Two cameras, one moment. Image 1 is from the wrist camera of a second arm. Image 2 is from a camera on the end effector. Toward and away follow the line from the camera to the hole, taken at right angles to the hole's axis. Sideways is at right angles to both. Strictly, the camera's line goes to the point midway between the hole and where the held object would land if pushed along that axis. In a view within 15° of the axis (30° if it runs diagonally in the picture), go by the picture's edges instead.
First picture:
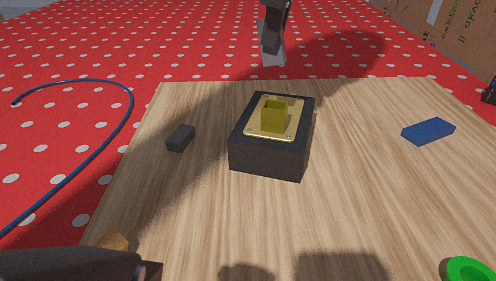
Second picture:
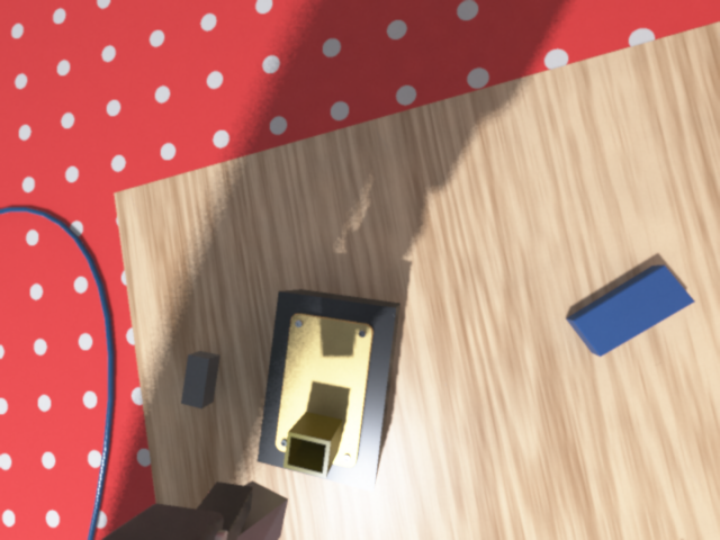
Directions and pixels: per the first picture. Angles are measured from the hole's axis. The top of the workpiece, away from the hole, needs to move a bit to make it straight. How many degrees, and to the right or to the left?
12° to the right
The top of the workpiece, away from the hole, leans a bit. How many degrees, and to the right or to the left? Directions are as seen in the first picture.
12° to the left
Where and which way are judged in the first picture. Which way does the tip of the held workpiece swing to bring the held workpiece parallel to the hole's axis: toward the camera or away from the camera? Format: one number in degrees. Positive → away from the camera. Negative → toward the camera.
11
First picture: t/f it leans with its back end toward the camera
false
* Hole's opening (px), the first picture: (275, 104)
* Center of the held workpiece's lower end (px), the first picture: (275, 64)
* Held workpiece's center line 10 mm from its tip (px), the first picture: (273, 51)
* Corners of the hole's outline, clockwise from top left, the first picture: (266, 99), (286, 102), (283, 110), (263, 107)
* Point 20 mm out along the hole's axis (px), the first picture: (276, 84)
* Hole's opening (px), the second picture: (306, 454)
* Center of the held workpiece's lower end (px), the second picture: (266, 507)
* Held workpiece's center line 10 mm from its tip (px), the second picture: (246, 521)
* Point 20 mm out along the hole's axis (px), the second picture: (289, 481)
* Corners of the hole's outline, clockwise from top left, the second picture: (290, 436), (326, 444), (322, 473), (287, 464)
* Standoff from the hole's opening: 37.1 mm
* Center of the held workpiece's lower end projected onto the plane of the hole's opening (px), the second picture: (303, 452)
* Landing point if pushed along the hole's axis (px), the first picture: (273, 104)
